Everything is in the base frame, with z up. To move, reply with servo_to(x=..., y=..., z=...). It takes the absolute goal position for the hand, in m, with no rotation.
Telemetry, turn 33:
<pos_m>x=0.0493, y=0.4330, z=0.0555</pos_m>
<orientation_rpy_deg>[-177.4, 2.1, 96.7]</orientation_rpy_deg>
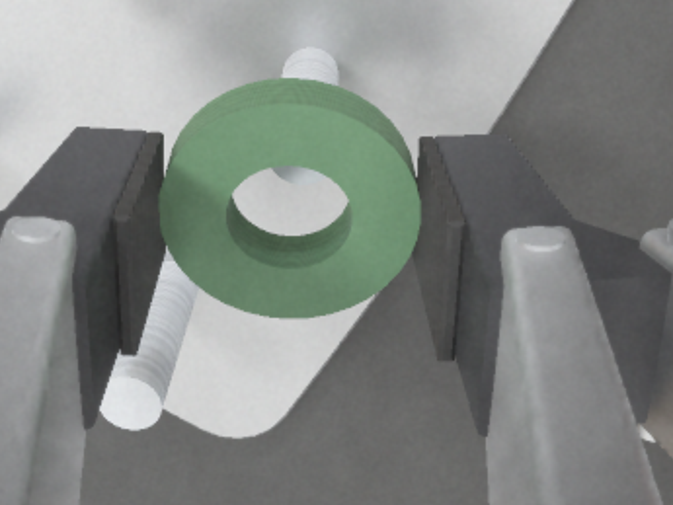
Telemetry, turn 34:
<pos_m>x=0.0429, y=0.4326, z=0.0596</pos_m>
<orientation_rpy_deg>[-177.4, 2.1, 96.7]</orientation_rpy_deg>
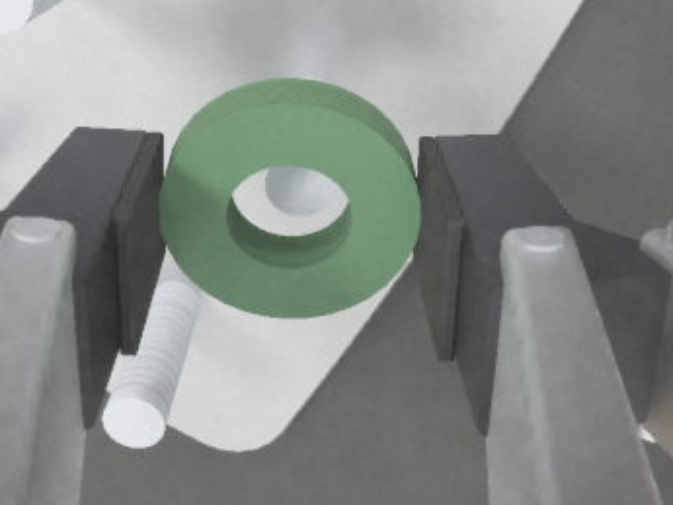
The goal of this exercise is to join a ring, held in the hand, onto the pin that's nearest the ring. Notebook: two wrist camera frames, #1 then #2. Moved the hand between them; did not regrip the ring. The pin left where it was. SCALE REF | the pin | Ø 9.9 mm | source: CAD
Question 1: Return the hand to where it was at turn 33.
servo_to(x=0.0493, y=0.4330, z=0.0555)
